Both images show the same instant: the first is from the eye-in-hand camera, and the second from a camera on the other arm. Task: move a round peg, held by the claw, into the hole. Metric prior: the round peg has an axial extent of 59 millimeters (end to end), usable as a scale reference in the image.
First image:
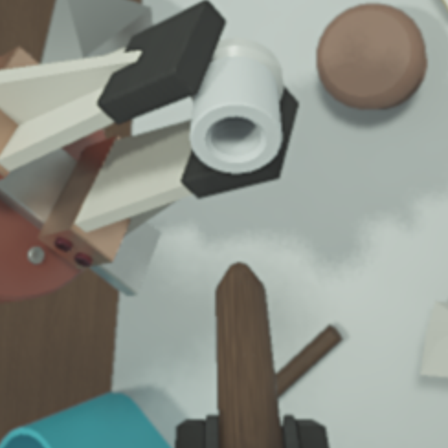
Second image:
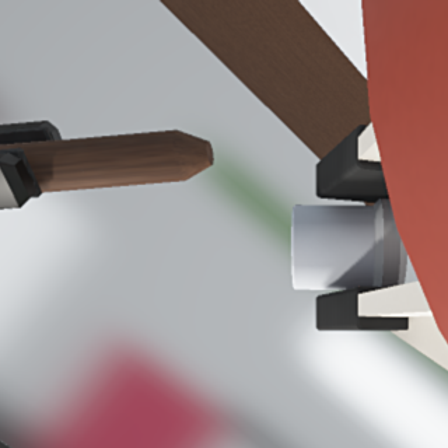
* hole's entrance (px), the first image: (235, 139)
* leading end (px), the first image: (239, 270)
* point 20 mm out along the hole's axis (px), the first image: (236, 212)
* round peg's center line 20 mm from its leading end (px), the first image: (244, 354)
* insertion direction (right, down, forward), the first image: [0.04, -0.56, 0.83]
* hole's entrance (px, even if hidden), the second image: (293, 247)
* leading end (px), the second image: (210, 153)
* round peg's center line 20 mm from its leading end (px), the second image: (112, 161)
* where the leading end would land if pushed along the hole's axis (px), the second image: (290, 154)
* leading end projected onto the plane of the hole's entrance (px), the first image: (238, 212)

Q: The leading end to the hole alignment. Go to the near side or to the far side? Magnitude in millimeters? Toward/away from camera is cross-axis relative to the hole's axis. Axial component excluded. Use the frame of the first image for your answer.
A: near side, 20.6 mm

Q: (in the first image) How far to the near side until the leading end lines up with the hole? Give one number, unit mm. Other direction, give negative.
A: 20.6

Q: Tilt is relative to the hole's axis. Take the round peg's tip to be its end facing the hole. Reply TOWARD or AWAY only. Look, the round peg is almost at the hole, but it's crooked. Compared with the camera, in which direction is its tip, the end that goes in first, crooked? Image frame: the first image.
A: AWAY

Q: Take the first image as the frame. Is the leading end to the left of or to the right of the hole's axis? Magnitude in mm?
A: right, 0.5 mm

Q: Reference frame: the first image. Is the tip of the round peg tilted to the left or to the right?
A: The tip is tilted to the left.

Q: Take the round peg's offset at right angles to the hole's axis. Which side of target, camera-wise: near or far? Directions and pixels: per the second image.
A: Near.

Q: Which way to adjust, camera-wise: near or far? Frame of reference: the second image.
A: Far.

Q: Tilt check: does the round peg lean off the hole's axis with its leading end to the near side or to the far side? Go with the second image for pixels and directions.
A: near side
